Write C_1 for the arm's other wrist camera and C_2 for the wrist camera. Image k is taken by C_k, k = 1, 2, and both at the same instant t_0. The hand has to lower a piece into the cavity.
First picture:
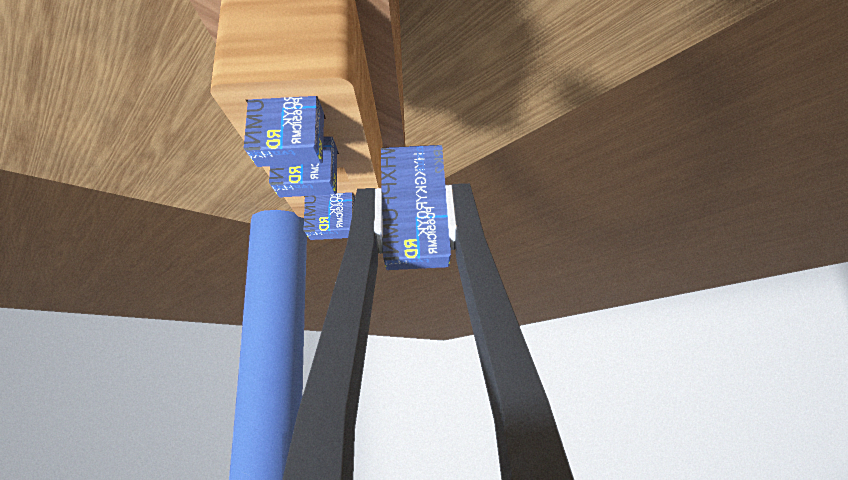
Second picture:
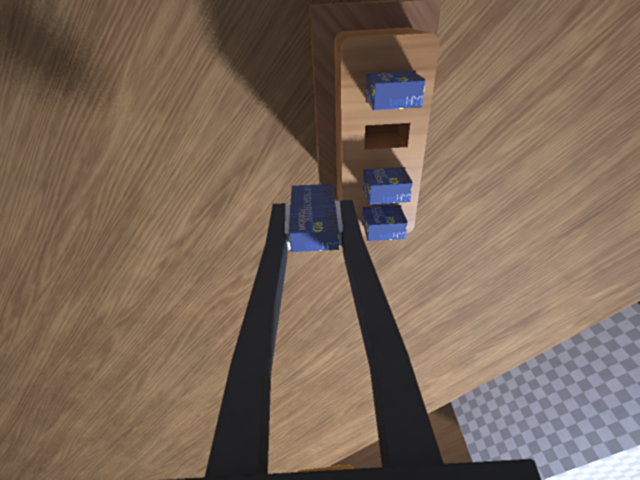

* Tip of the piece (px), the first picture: (411, 154)
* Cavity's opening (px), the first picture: (319, 176)
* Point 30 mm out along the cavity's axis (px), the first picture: (317, 251)
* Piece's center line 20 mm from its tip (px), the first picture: (414, 209)
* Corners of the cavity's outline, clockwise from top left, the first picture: (288, 170), (344, 167), (349, 181), (296, 184)
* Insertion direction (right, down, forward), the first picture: [-0.05, -0.94, 0.34]
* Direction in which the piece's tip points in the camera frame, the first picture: [-0.05, -0.93, 0.37]
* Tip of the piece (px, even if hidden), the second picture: (312, 193)
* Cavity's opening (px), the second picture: (386, 136)
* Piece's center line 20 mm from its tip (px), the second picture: (313, 216)
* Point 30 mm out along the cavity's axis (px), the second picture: (402, 162)
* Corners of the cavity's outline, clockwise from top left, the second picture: (364, 125), (410, 122), (407, 147), (364, 149)
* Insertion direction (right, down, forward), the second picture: [-0.04, -0.58, 0.81]
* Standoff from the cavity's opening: 6.3 mm
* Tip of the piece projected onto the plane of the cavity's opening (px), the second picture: (312, 187)
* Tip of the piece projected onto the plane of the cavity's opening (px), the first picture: (411, 137)

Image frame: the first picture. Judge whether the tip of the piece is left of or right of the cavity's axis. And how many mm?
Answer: 32.0 mm right

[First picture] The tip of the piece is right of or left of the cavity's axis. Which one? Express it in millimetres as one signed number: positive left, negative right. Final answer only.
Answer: -32.0

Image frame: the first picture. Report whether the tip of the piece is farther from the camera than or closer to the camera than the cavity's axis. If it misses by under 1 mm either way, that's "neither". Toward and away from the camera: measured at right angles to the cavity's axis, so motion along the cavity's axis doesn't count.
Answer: Closer

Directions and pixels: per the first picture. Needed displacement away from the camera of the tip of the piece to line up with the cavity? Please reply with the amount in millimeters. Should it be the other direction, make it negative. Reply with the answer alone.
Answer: 28.2

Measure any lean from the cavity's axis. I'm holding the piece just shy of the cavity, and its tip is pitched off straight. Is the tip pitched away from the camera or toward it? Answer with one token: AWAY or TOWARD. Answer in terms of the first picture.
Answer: AWAY

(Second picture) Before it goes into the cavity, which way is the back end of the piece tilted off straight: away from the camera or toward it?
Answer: The back end is tilted 2° away from the camera.
